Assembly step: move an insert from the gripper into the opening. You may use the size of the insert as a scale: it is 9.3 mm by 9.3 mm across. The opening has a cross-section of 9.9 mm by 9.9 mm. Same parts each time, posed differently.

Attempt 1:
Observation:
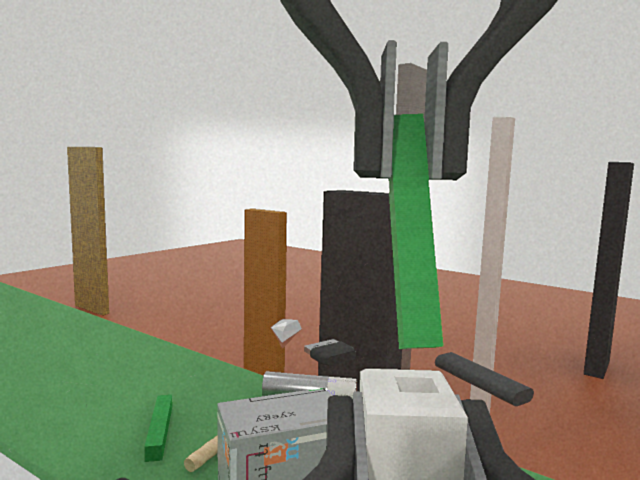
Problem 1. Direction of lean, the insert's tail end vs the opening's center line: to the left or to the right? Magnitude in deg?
7.3° left

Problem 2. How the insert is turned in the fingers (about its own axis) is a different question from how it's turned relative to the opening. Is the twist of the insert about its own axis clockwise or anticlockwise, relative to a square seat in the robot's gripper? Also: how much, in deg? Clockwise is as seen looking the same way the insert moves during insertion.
0.6° clockwise
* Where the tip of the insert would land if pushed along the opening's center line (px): (418, 391)
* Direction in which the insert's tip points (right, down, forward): [0.03, 0.97, -0.25]

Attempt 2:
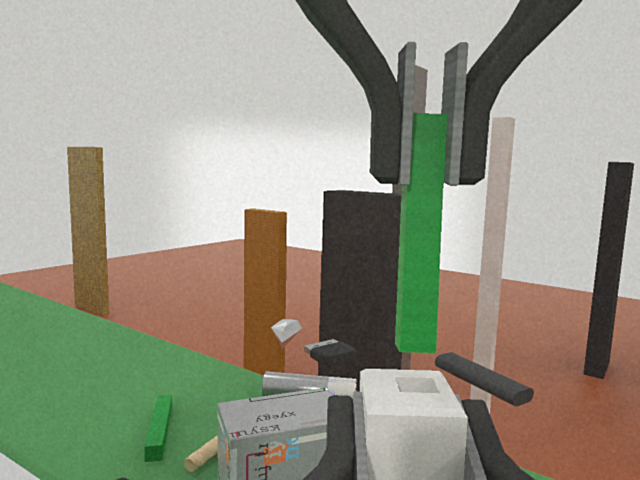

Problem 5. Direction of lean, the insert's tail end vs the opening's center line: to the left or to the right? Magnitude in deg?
0.3° left

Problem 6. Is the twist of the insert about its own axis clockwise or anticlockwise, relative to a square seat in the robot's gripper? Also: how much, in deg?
0.1° anticlockwise
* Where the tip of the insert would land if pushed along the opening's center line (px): (413, 376)
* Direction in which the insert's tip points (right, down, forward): [-0.04, 1.00, 0.02]

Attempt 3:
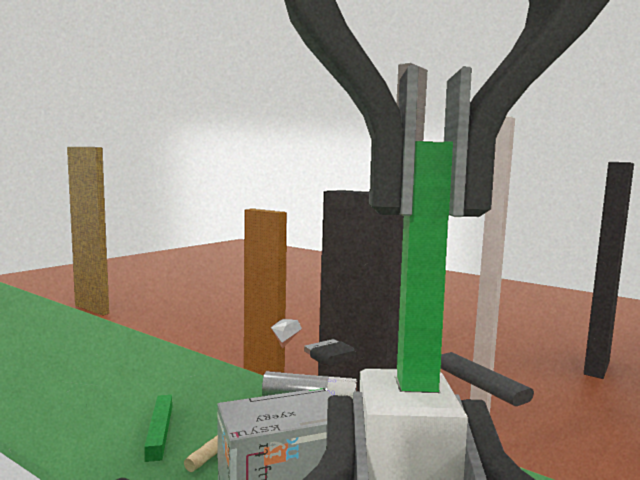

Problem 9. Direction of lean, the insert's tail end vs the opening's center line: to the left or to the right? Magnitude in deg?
0.1° left

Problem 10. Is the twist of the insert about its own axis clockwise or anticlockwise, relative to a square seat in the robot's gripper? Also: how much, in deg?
0.4° anticlockwise
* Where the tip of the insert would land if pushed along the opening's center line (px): (417, 384)
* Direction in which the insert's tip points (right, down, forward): [-0.02, 0.99, 0.12]
